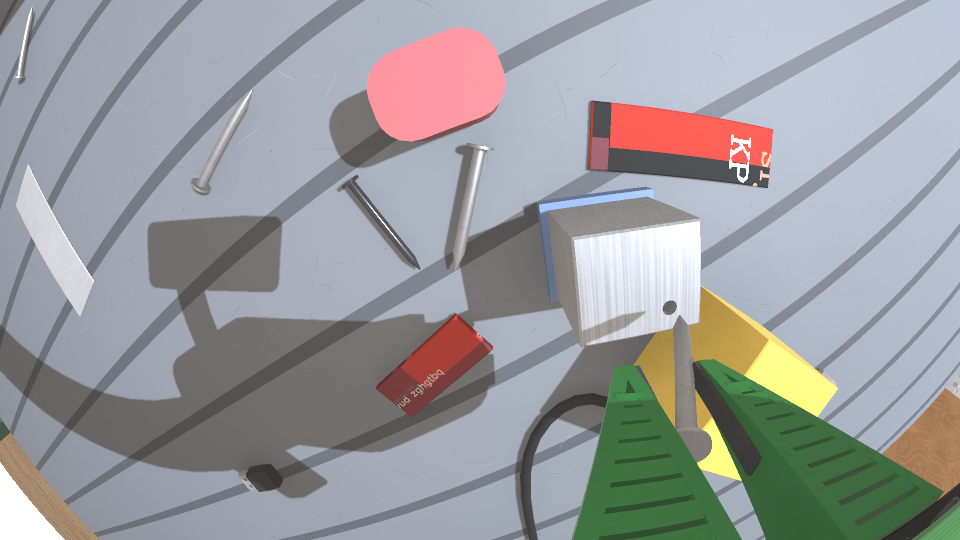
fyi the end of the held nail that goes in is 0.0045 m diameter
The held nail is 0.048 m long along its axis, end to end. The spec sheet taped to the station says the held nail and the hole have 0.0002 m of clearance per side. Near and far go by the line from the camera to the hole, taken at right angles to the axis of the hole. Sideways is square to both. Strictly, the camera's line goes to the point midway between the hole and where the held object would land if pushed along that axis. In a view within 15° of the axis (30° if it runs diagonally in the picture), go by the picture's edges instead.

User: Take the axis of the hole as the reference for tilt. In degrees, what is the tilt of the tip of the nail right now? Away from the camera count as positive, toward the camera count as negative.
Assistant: +11°
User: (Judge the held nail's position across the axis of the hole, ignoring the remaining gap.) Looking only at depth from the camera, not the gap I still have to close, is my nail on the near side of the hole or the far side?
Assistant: It's on the near side.
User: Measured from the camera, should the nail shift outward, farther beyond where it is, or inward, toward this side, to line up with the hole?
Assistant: Outward
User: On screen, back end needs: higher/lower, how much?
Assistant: Higher, 20°
